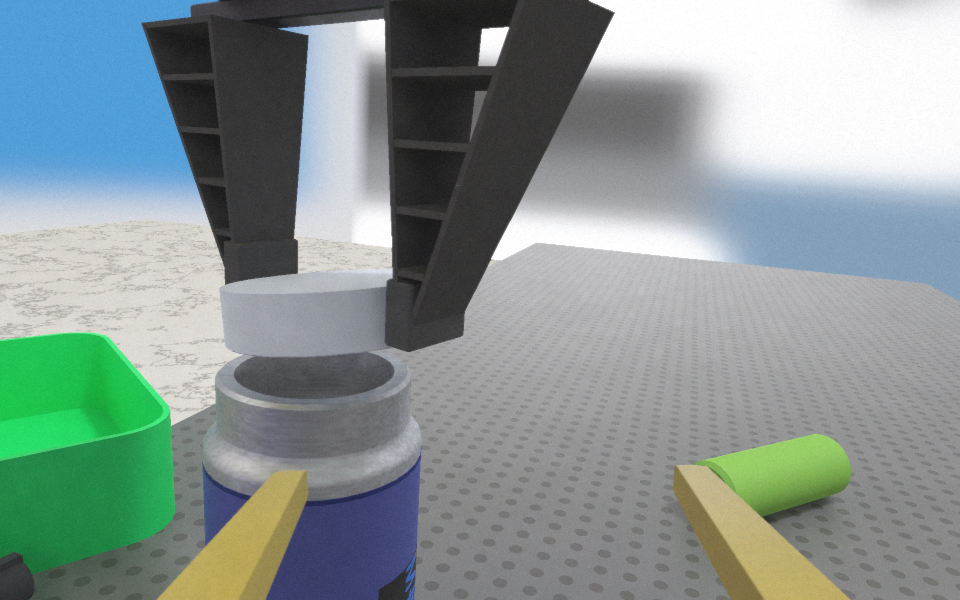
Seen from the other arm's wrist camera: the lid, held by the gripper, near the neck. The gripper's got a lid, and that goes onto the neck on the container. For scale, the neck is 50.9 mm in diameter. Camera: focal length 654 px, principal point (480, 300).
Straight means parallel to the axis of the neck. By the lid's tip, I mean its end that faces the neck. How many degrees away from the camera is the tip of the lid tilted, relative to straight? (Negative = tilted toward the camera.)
-6°
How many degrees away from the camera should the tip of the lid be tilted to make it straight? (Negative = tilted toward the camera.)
6°
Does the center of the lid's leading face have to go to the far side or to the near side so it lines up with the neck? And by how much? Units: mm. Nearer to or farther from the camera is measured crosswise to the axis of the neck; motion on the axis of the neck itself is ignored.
4.3 mm to the far side
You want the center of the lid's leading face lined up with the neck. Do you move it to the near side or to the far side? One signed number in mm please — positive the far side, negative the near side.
+4.3
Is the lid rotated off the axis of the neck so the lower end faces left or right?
Right
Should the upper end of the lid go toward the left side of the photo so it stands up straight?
No
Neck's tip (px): (316, 369)
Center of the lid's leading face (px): (336, 333)
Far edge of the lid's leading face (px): (336, 318)
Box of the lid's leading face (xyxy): [225, 316, 440, 357]
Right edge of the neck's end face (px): (406, 368)
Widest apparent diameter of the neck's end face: 187 px
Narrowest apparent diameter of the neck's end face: 62 px
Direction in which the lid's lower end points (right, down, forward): [0.04, 0.99, 0.14]
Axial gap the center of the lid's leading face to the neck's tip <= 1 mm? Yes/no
No
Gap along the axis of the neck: 11.3 mm
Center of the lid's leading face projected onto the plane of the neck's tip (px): (335, 374)
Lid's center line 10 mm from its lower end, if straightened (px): (337, 296)
